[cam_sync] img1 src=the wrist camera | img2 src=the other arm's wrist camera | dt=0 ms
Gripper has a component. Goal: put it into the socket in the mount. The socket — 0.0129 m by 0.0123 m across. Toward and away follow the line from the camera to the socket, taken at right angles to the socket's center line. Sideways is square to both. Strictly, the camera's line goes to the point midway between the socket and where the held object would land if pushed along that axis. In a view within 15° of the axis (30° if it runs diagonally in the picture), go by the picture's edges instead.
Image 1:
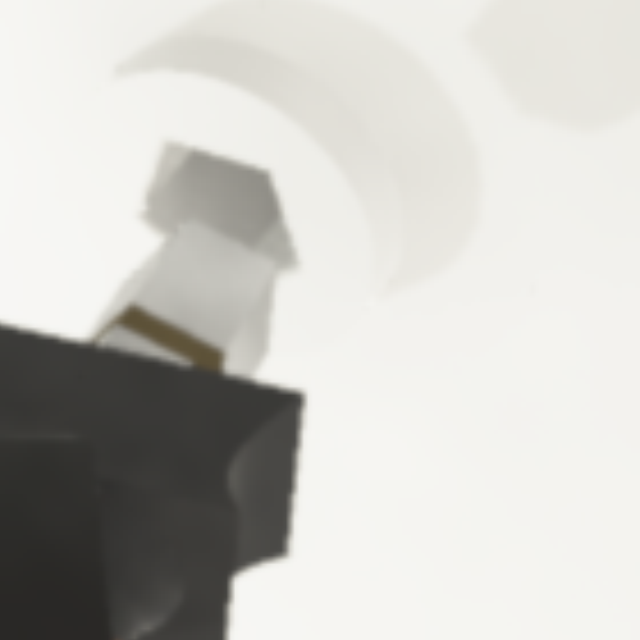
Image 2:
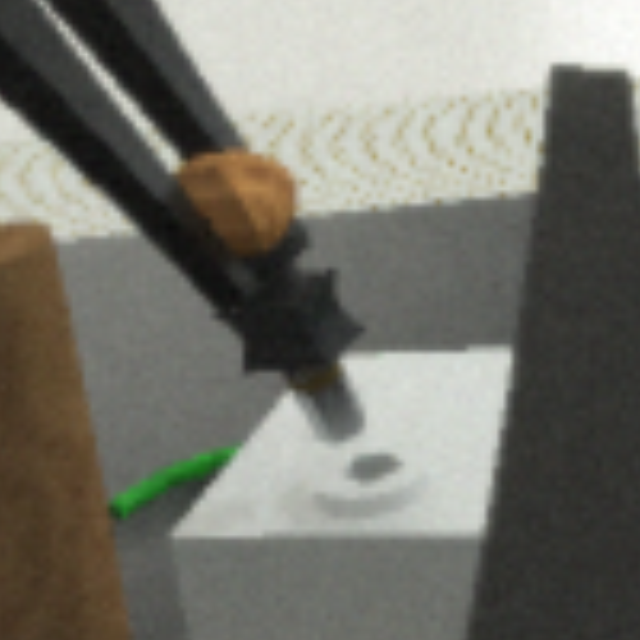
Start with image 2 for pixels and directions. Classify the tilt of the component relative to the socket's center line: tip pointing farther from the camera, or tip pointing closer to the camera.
Farther

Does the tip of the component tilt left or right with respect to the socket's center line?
Right

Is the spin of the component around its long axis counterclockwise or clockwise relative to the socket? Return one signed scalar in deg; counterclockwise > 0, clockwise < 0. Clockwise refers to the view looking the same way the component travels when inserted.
-19.0

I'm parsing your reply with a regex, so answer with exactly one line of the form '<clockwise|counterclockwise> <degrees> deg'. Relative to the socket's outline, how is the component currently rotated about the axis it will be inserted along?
clockwise 19.0 deg

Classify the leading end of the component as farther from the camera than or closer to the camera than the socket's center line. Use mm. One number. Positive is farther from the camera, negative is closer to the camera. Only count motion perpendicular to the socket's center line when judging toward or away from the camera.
+1.5

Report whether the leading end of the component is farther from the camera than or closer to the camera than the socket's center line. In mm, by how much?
1.5 mm farther

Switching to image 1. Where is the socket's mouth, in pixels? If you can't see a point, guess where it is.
(217, 218)

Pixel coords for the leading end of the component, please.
(209, 290)

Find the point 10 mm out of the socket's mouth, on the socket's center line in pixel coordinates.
(147, 303)

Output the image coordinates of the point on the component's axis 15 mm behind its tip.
(139, 401)

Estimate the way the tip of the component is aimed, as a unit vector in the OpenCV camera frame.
[0.35, -0.50, 0.79]

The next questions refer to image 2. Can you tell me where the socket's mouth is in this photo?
(370, 467)

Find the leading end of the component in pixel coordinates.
(345, 430)

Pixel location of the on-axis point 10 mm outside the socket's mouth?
(363, 421)

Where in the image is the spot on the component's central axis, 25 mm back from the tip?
(291, 326)

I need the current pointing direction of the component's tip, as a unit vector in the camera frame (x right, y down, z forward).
[0.36, 0.87, 0.35]

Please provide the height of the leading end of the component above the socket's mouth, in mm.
8.2

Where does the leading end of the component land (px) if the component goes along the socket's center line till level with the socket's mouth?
(351, 467)

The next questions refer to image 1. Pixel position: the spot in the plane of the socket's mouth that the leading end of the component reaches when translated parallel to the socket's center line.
(265, 220)
